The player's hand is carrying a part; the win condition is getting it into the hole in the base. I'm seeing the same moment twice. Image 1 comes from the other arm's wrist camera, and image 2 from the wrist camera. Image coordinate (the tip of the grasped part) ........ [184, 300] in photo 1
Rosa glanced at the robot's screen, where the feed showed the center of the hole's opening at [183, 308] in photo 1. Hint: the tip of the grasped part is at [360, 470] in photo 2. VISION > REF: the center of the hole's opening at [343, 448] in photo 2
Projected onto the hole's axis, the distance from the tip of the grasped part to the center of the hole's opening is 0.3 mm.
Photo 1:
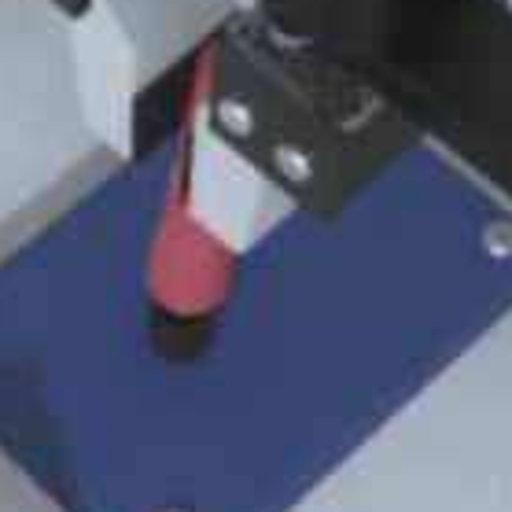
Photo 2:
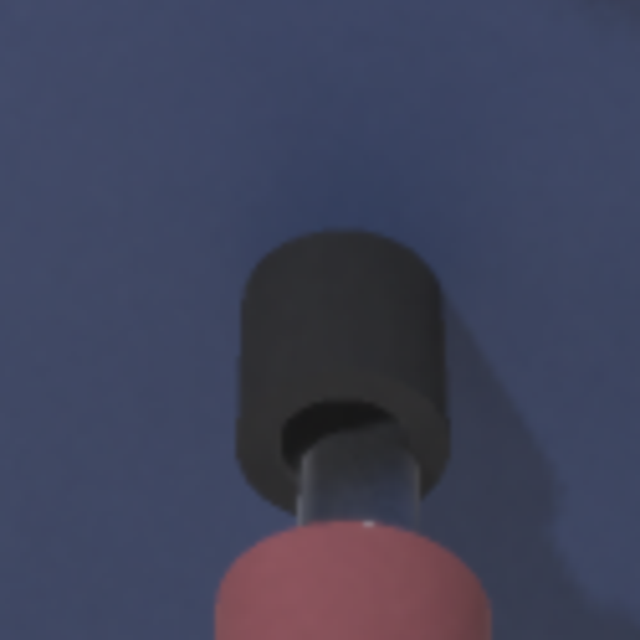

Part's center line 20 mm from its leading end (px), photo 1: [196, 233]
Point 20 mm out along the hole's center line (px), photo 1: [187, 239]
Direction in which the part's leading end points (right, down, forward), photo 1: [-0.02, 0.47, 0.88]
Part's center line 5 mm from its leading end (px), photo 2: [355, 567]
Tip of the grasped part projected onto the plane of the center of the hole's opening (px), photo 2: [360, 464]
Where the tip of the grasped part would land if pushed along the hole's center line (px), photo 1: [183, 301]
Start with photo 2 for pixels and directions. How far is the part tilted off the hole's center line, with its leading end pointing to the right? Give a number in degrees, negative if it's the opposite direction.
2.8
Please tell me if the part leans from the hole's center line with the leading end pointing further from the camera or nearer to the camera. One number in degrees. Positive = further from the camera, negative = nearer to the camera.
-1.1
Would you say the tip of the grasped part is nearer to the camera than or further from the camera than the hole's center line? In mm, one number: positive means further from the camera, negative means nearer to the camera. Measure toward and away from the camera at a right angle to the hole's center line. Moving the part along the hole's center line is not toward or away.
1.0
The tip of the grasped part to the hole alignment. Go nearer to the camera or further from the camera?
Nearer
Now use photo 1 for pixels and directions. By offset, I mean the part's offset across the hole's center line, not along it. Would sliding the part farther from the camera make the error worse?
Yes
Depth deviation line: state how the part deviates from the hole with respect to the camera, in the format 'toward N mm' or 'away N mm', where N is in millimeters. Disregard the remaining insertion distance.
away 1.3 mm
